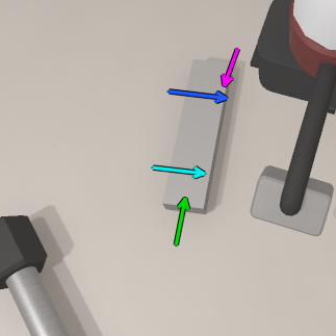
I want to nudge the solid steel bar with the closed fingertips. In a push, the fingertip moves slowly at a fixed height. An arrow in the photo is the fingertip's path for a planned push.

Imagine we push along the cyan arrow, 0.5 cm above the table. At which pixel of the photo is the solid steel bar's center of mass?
(199, 133)

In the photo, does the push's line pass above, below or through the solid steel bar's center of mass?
Below it

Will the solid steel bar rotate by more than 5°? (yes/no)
yes
